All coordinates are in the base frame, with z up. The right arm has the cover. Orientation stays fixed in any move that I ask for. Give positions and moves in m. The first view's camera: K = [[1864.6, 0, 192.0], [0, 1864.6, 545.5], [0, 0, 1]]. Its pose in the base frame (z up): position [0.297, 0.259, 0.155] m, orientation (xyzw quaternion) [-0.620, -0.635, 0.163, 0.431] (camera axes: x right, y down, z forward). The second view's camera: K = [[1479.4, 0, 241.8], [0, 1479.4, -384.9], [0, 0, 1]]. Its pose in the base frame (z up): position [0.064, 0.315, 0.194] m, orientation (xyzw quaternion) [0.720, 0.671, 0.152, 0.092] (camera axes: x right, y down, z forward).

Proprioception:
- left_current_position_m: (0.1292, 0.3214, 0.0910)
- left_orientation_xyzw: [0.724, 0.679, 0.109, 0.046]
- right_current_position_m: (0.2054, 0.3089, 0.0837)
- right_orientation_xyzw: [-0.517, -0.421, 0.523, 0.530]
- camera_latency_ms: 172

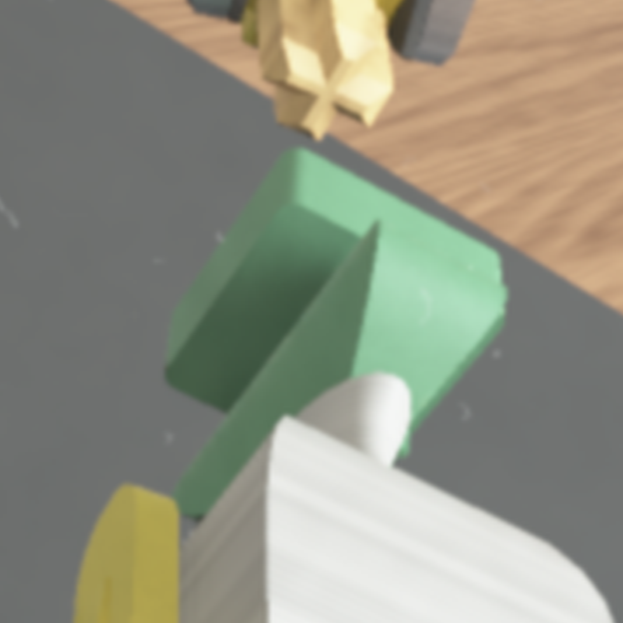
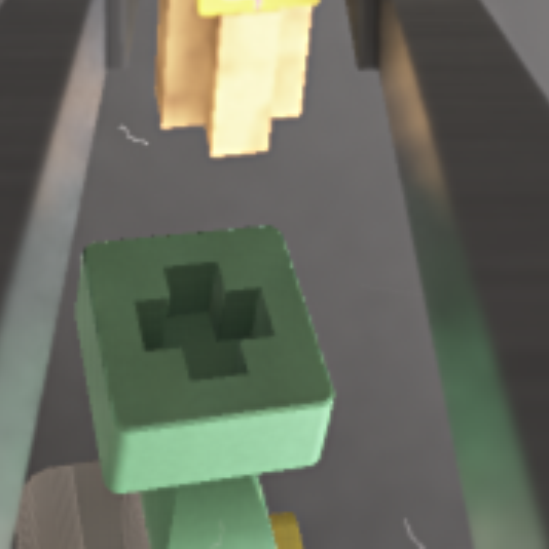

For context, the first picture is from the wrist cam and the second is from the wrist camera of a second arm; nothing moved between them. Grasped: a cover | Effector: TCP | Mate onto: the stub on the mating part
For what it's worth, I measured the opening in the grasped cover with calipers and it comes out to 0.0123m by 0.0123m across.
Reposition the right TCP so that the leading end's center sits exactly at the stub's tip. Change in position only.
(-0.0262, 0.0031, 0.0051)
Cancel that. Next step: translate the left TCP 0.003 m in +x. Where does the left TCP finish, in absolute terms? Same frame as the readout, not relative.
(0.1322, 0.3214, 0.0910)
